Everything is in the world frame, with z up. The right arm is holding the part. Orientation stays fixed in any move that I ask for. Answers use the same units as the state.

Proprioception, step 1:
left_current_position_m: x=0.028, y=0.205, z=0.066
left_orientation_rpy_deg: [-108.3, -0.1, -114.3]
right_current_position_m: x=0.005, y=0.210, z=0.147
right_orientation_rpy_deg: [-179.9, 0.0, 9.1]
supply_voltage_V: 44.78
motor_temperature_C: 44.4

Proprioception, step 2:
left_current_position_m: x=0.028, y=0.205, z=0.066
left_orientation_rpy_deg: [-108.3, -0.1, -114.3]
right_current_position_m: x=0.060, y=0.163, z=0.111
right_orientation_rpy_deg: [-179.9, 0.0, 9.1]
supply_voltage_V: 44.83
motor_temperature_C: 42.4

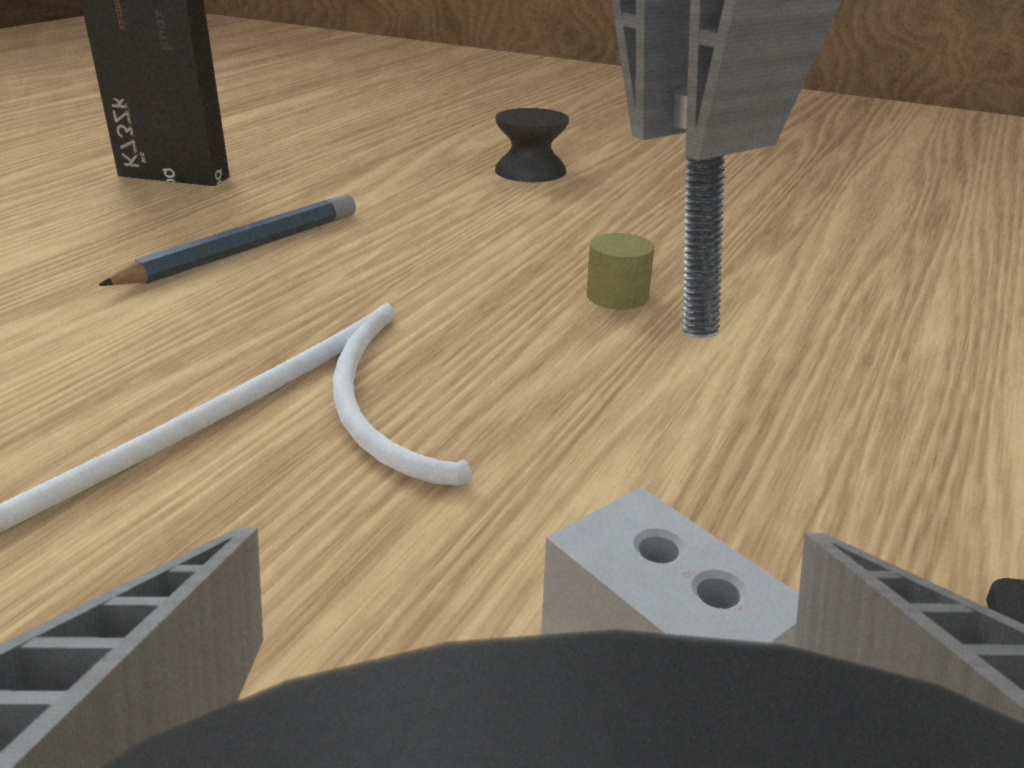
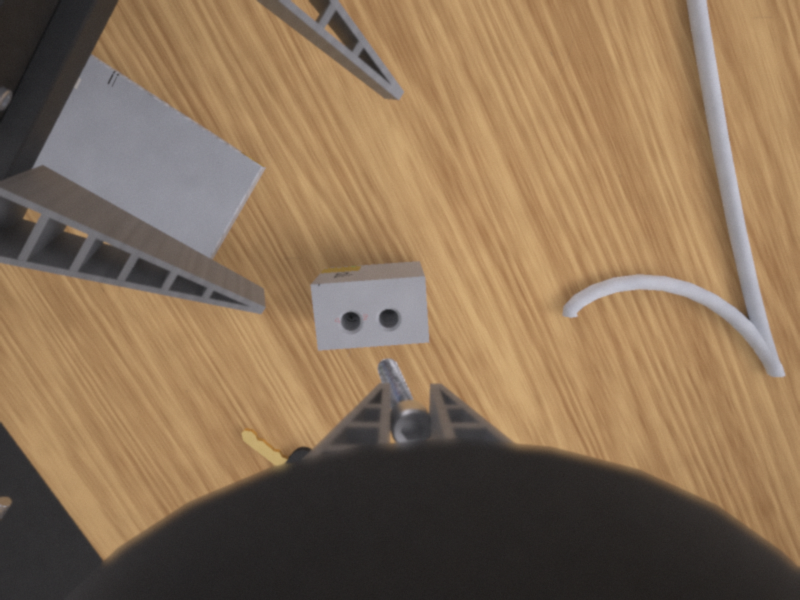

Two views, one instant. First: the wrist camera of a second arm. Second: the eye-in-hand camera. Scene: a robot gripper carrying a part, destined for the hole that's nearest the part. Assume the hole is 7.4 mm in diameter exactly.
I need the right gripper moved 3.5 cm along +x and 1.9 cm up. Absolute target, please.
x=0.095, y=0.163, z=0.130
